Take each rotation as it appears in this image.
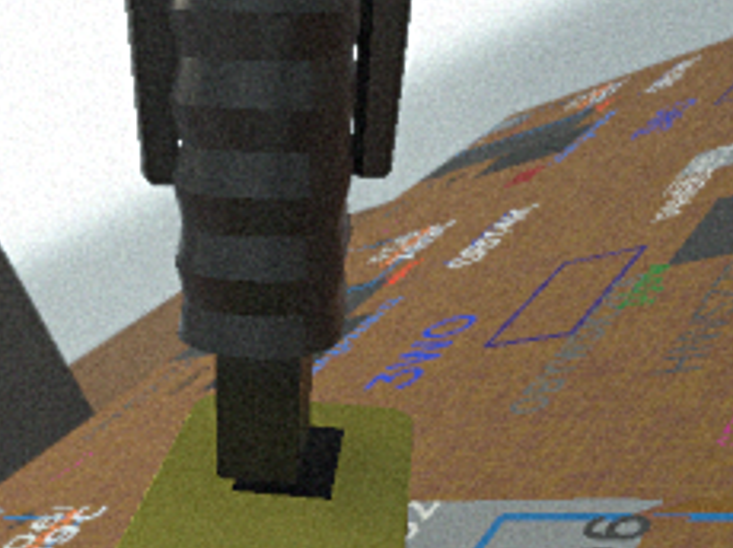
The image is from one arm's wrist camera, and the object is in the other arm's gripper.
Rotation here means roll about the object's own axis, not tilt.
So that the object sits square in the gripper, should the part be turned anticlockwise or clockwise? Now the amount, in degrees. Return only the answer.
24 degrees anticlockwise
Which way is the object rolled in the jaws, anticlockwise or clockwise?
clockwise
